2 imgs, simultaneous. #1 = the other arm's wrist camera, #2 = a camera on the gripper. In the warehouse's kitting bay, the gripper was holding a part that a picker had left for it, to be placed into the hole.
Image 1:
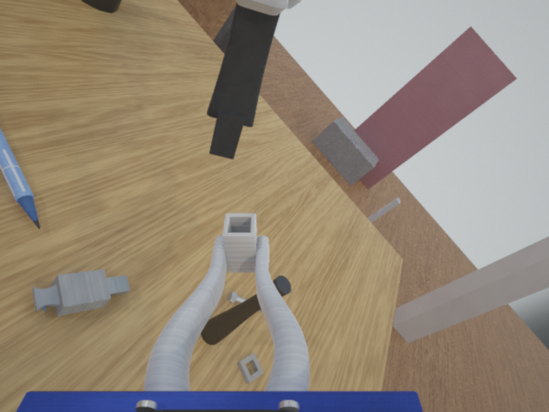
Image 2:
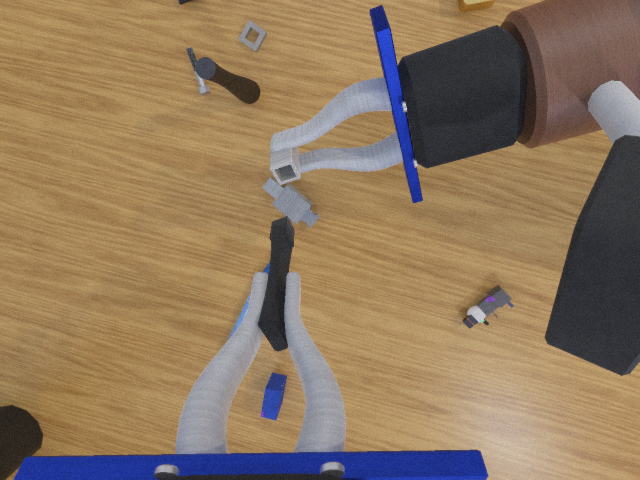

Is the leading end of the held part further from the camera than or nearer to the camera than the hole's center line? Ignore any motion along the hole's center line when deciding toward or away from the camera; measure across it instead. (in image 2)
Further
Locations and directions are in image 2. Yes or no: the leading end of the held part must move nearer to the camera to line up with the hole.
Yes
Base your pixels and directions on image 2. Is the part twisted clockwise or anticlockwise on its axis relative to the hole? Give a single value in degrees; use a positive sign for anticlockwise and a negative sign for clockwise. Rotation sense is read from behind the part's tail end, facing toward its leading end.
+1
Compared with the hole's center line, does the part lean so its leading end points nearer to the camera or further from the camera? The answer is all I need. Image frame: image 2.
Further
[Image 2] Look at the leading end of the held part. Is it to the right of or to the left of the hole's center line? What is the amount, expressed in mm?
2 mm left
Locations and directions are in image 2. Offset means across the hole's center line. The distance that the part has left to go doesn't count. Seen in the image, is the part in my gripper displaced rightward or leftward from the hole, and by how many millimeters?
Leftward, 2 mm
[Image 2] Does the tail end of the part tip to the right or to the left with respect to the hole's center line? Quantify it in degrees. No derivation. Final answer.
3 deg left
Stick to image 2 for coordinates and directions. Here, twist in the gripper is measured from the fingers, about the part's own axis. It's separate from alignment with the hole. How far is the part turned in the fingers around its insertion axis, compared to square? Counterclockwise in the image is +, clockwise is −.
21°
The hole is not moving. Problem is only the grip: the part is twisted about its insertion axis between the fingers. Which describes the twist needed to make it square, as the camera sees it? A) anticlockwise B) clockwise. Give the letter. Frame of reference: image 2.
B
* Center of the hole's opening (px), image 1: (239, 223)
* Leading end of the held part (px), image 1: (222, 149)
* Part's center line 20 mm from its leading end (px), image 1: (236, 96)
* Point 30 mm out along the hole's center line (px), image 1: (233, 159)
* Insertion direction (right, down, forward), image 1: [0.00, 0.74, 0.67]
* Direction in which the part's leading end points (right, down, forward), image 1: [-0.31, 0.66, 0.69]
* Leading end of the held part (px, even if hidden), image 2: (283, 225)
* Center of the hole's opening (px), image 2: (285, 173)
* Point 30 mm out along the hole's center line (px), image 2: (287, 215)
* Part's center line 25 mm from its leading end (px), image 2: (280, 254)
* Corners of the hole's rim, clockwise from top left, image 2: (274, 170), (290, 165), (296, 177), (281, 182)
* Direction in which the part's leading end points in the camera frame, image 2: [-0.04, -0.53, 0.85]
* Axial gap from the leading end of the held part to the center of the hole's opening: 31 mm
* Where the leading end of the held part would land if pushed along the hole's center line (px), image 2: (282, 181)
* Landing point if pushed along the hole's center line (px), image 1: (230, 217)
